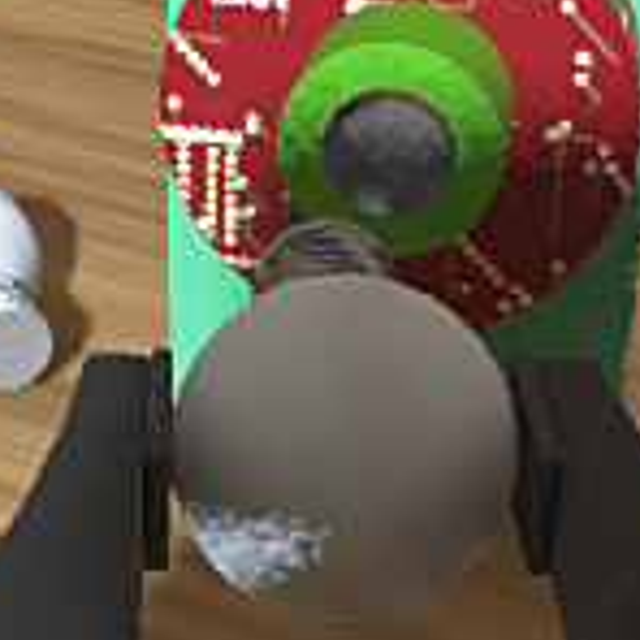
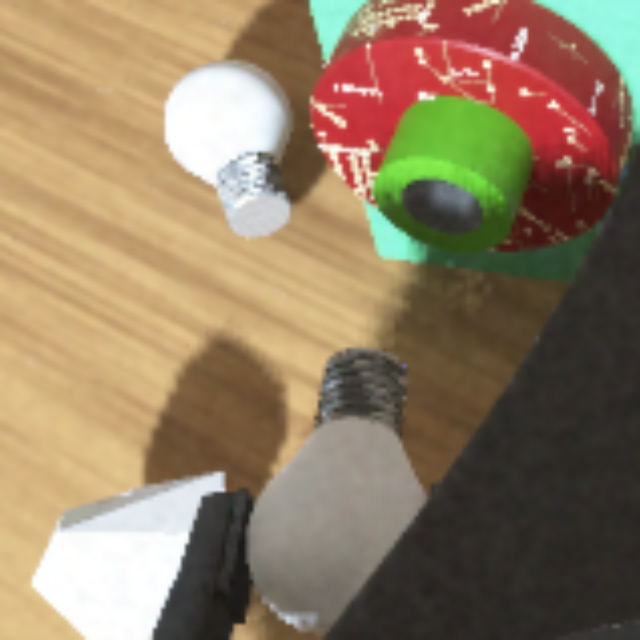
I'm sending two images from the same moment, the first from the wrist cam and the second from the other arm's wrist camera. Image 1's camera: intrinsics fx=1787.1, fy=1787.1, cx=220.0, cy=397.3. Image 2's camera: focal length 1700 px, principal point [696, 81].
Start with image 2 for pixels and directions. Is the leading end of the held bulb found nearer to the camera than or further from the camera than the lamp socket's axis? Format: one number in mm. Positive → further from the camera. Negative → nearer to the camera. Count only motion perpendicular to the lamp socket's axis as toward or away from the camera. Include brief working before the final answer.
Image 2: leading end at [366, 370], lamp socket at [442, 206]
Image 1: leading end at [323, 282], lamp socket at [388, 152]
Let g be the gap along the axis, d the offset away from image 2's camera, and s the offset to the right in image 2
s ≈ -1.8 mm
In image 2 it looks 29.2 mm out along the axis: 0.81 g + 0.59 d = 29.2
In image 1 it looks 13.5 mm out along the axis: 0.39 g + 0.92 d + 0.1 s = 13.5
Solving: g = 36.5 mm, d = -0.6 mm
Final answer: -0.6
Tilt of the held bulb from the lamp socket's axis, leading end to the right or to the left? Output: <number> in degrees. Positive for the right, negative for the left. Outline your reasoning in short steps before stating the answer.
Leading end at [366, 370]
30 mm back along its center line: [342, 534]
If it were straight, that would be at [302, 533]
The difference has a component of 37.8 px to the right
At about 6.68 px/mm, that's 37.8 / 6.68 = 5.7 mm
Its rear end leans asin(5.7 / 30) = 11° that way, so its leading end points to the left
Final answer: -11
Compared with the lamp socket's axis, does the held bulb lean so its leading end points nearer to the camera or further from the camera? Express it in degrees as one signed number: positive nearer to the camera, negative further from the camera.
-5
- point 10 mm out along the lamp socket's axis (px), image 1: [376, 187]
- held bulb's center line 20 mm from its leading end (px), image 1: [334, 383]
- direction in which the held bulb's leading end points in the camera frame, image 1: [0.00, -0.49, 0.87]
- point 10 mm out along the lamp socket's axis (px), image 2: [425, 249]
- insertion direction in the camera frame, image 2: [0.19, -0.71, 0.68]
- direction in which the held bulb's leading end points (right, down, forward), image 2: [-0.02, -0.71, 0.71]
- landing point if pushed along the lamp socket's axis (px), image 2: [433, 201]
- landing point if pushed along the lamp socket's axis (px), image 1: [376, 141]
